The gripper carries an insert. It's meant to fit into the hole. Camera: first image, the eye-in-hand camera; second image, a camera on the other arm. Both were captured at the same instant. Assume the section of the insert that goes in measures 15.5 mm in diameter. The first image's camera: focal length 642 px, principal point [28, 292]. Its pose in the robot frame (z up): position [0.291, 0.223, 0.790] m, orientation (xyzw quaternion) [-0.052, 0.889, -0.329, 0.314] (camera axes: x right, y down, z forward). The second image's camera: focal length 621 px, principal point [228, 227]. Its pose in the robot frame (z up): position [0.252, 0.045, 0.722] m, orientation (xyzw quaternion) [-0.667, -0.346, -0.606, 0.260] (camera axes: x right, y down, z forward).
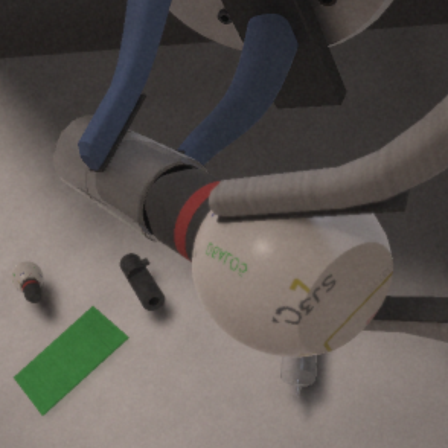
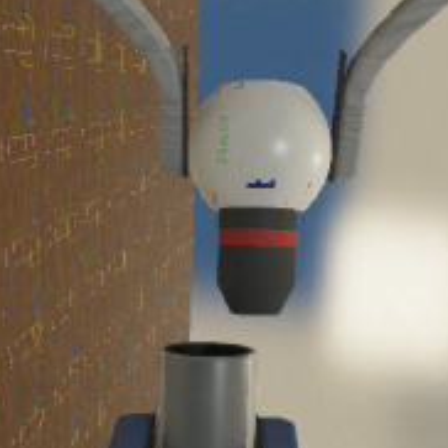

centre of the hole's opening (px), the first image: [175, 202]
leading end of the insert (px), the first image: [165, 197]
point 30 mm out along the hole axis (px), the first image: [277, 259]
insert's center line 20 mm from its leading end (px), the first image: [234, 236]
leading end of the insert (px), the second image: [254, 313]
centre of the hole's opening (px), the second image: [207, 349]
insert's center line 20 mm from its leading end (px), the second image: [257, 212]
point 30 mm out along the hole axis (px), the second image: [212, 193]
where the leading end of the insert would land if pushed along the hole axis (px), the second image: [254, 348]
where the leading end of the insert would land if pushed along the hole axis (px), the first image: [146, 186]

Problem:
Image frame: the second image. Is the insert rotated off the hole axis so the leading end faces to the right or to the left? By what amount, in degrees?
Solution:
0.1° right

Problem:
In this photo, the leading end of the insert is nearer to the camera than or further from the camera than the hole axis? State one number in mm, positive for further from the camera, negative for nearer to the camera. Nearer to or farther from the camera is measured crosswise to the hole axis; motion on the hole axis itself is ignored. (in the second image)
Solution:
3.0

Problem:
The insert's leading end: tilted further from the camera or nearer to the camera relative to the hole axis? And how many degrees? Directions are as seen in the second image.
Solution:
0.0°

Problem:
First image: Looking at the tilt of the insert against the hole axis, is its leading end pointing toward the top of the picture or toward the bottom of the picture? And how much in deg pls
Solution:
0.0°
